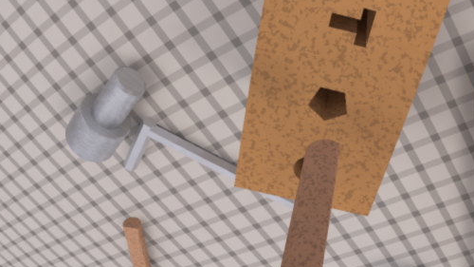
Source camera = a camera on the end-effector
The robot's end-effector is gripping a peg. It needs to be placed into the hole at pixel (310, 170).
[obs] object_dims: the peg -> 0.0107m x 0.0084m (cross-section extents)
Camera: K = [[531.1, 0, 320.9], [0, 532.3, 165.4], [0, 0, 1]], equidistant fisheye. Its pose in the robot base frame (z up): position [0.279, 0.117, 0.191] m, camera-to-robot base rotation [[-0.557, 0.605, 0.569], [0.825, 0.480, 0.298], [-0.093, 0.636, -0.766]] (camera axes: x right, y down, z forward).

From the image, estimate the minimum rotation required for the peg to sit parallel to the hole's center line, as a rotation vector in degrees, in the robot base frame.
[0, -3, 0]
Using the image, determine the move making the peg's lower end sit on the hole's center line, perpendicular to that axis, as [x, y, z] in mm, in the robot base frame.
[22.8, 7.5, 0.0]
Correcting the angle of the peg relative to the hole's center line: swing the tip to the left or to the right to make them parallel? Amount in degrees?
1° left
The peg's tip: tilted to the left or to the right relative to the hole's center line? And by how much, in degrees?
1° right
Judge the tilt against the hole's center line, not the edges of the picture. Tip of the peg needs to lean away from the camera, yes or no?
Yes
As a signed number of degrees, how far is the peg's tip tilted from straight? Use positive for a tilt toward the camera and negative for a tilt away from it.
+3°
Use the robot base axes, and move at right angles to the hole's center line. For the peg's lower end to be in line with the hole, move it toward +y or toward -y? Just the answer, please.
+y
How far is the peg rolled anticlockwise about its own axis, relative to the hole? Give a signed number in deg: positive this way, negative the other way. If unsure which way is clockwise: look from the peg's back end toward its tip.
9
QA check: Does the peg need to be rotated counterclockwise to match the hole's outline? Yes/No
No
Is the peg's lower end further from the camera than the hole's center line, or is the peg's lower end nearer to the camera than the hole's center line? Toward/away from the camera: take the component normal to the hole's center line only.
Nearer
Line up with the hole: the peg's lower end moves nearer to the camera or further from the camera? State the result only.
Further
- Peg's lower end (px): (326,155)
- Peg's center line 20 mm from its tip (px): (316,214)
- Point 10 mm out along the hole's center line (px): (307,192)
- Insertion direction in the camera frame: [0.09, -0.64, 0.77]
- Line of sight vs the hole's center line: 41°
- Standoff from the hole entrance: 21 mm
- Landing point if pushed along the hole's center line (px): (332,108)
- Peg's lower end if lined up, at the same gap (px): (302,219)
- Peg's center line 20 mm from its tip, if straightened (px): (318,212)
